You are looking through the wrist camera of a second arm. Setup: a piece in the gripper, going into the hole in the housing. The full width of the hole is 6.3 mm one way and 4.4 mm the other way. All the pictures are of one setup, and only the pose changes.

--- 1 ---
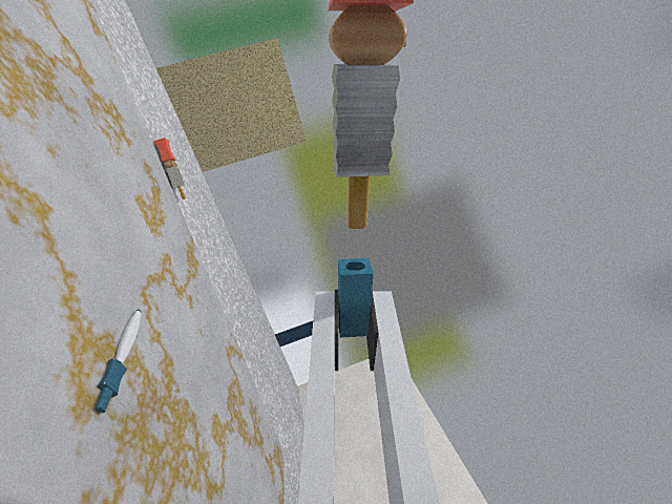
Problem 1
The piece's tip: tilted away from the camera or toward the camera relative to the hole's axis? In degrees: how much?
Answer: 0°

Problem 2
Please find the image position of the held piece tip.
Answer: [357, 226]

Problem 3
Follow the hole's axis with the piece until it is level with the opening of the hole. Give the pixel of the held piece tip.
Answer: [355, 266]

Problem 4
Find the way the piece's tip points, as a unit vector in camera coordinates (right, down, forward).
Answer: [0.00, 0.83, 0.56]

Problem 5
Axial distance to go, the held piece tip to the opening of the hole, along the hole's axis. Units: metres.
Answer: 0.0144 m

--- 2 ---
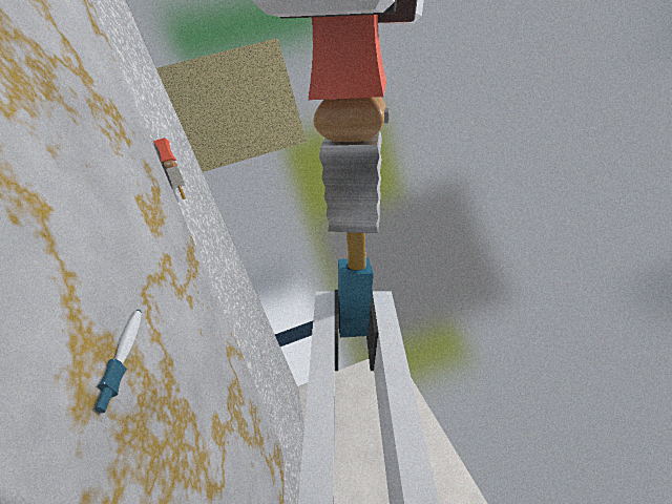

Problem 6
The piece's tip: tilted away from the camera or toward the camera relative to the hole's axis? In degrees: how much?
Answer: away, 5°

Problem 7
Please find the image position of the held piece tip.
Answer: [356, 266]

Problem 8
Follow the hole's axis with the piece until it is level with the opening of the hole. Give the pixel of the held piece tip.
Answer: [356, 268]

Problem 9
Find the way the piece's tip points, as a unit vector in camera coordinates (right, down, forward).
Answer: [0.08, 0.77, 0.63]

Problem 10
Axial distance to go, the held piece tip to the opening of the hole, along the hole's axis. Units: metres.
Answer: 0.0010 m

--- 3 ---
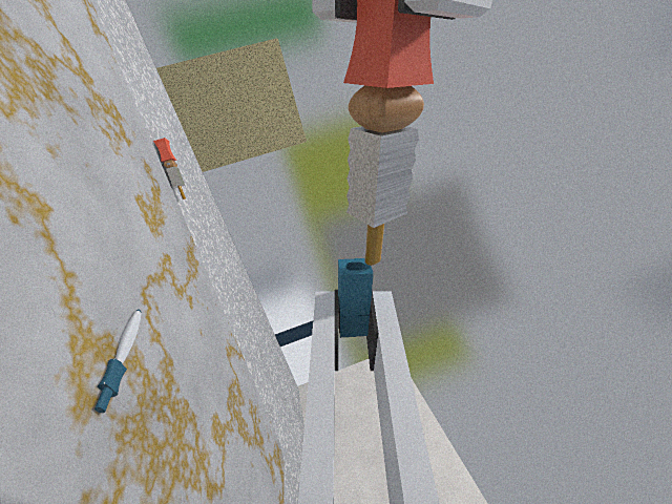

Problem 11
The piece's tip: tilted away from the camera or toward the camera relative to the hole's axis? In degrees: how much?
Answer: 0°

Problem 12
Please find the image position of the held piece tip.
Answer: [372, 261]

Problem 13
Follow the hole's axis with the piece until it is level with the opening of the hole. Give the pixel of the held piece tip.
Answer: [372, 264]

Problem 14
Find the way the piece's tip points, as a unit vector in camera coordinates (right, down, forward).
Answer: [0.00, 0.83, 0.56]

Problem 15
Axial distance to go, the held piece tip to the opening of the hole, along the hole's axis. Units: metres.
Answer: 0.0014 m

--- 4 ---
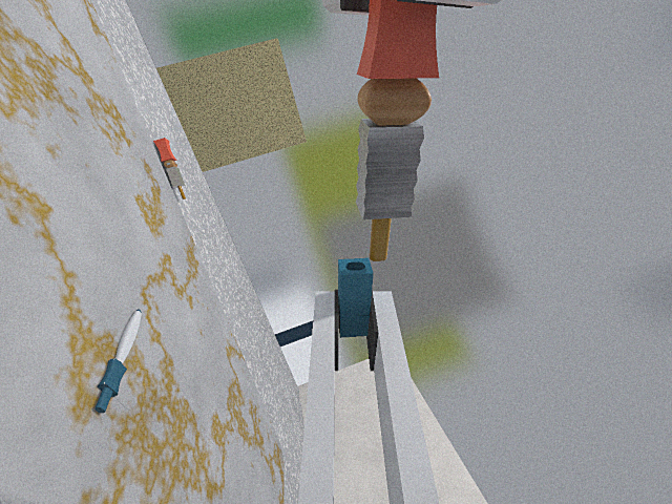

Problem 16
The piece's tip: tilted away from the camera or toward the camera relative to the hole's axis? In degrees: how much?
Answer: 0°

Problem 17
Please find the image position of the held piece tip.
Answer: [377, 258]

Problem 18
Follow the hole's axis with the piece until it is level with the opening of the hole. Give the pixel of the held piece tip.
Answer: [377, 265]

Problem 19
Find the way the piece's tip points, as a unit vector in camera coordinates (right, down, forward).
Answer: [0.00, 0.83, 0.56]

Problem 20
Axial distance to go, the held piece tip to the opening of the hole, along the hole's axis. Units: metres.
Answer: 0.0029 m

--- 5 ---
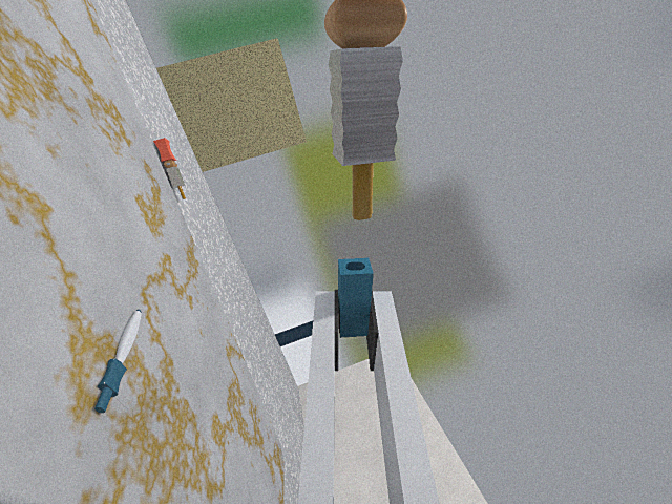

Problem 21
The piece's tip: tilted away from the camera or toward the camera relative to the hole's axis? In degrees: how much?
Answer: toward, 1°

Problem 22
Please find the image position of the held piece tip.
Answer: [362, 217]

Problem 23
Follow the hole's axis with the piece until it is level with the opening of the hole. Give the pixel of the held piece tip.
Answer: [359, 265]

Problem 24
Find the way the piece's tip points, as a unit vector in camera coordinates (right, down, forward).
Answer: [0.04, 0.84, 0.54]

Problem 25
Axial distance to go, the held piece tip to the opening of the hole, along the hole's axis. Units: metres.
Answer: 0.0172 m

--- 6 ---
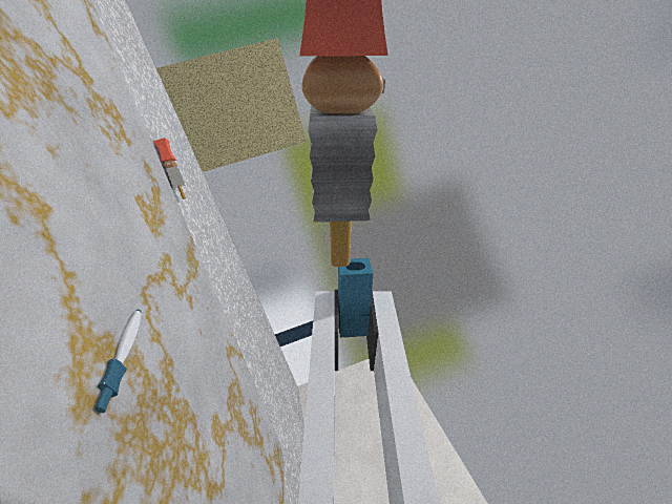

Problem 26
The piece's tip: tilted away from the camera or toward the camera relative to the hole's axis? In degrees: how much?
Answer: away, 3°

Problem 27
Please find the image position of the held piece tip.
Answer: [340, 262]

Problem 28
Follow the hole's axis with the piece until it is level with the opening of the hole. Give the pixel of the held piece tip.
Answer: [339, 282]

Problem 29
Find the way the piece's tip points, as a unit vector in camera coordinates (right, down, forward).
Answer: [0.00, 0.80, 0.60]

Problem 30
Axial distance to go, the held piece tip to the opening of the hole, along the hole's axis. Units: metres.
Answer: 0.0071 m

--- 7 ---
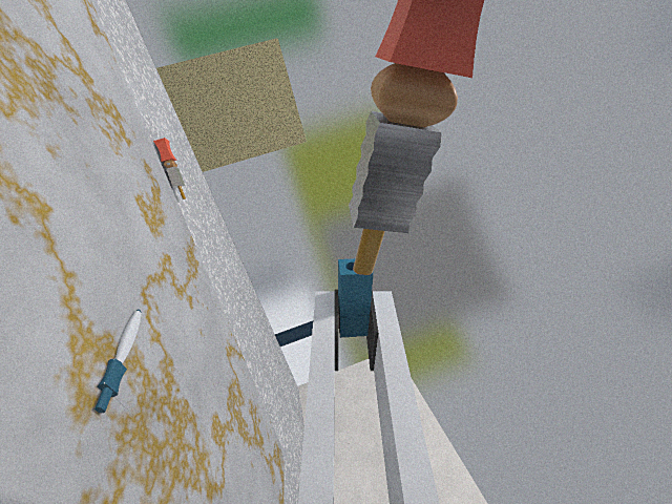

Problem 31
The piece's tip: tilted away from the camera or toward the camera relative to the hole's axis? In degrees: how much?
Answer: away, 1°

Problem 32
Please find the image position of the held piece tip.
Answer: [362, 270]

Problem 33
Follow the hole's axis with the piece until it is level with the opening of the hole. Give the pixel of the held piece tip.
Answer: [361, 286]

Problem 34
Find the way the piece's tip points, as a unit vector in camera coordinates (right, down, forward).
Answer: [-0.16, 0.80, 0.58]

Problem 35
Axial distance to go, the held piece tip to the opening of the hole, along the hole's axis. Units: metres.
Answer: 0.0057 m

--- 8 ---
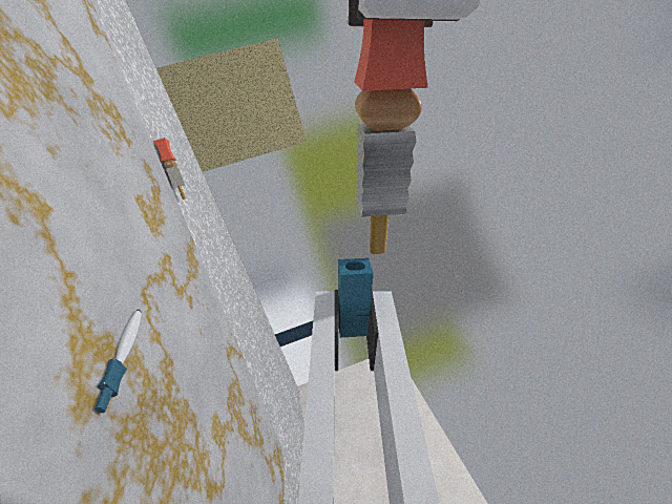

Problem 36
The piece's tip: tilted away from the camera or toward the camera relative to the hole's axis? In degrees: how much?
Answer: away, 3°

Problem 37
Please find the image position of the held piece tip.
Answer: [377, 250]

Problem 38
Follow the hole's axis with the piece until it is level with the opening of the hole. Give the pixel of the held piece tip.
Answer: [377, 253]

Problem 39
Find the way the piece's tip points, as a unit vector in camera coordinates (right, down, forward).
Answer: [0.03, 0.80, 0.60]

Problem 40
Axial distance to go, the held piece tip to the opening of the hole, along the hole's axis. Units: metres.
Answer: 0.0009 m
